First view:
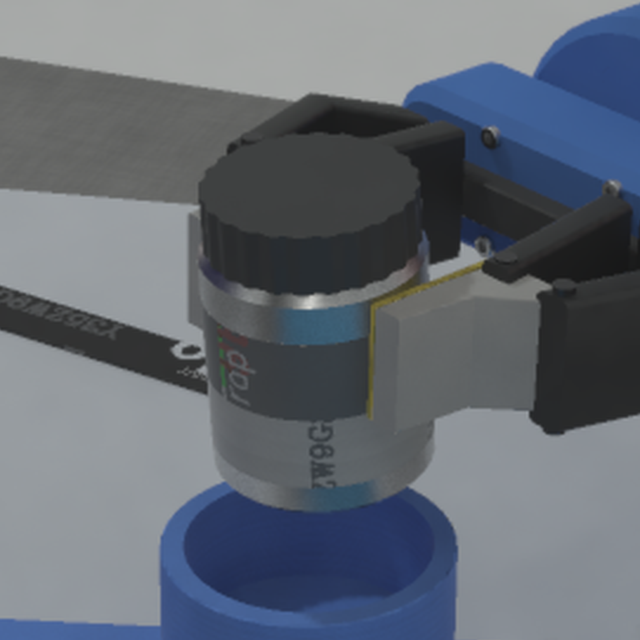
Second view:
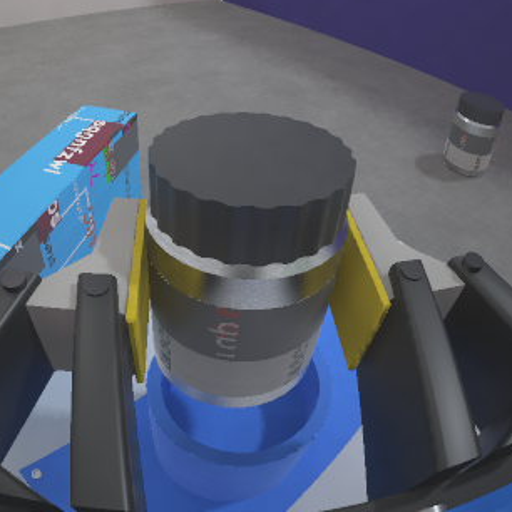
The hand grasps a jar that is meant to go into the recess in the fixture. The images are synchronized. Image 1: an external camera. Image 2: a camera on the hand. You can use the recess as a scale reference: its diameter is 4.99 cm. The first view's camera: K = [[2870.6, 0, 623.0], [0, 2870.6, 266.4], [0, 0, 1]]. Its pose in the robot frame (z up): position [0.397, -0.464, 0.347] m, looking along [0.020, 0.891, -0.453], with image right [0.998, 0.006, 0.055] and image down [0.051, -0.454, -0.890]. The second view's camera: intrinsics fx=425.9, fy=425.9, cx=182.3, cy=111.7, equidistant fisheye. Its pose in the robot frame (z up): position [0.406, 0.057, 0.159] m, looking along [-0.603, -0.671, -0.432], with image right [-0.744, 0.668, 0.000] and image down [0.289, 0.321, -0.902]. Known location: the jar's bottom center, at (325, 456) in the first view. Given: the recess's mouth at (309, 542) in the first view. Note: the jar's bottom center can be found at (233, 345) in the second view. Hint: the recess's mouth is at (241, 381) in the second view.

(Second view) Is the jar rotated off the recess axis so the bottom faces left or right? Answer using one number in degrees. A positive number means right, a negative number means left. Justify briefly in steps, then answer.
Bottom at (233, 345)
50 mm back along its center line: (249, 195)
If it were straight, that would be at (252, 206)
The difference has a component of 4.7 px left
At about 4.93 px/mm, that's 4.7 / 4.93 = 1.0 mm
Its back end leans asin(1.0 / 50) = 1° that way, so its bottom points right
So: +1
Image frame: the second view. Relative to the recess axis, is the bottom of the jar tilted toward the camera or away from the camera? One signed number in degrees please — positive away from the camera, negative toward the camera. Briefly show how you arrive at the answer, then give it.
Bottom at (233, 345)
50 mm back along its center line: (249, 195)
If it were straight, that would be at (252, 206)
The difference has a component of 11.1 px away from the camera
At about 2.98 px/mm, that's 11.1 / 2.98 = 3.7 mm
Its back end leans asin(3.7 / 50) = 4° that way, so its bottom points toward the camera
So: -4
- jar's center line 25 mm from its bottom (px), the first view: (319, 347)
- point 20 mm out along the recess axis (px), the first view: (310, 456)
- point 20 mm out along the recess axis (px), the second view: (248, 348)
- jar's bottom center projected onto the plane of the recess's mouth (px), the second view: (227, 381)
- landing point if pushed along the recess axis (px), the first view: (324, 551)
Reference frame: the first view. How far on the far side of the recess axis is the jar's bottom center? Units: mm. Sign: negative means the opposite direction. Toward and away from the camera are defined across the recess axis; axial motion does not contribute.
-3.3
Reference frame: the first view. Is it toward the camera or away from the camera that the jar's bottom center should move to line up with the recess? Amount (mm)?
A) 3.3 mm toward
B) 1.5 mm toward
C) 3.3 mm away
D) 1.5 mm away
C
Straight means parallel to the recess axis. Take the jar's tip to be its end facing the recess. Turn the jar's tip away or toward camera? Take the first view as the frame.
toward
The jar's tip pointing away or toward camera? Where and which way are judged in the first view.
away
